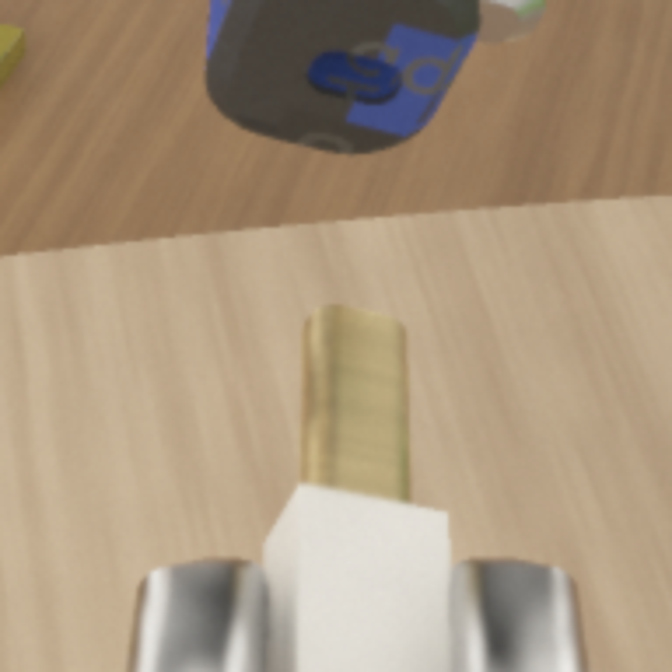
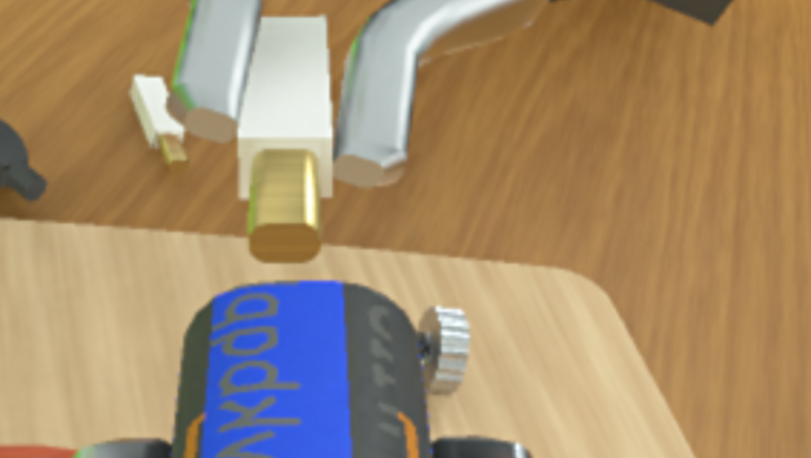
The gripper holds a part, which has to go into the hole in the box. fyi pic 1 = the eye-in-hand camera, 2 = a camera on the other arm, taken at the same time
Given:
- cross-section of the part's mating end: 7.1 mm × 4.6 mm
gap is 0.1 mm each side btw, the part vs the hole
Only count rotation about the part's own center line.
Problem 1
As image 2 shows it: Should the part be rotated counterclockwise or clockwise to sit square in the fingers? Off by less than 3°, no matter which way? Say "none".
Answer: clockwise

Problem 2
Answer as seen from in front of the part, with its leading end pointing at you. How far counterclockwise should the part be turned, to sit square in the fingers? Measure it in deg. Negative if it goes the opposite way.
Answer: -20

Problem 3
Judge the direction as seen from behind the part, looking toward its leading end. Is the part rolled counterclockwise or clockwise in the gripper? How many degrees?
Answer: clockwise, 20°

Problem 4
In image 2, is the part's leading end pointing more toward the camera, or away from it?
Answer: toward

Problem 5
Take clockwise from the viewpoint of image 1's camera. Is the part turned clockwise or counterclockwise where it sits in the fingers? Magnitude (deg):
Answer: clockwise, 20°
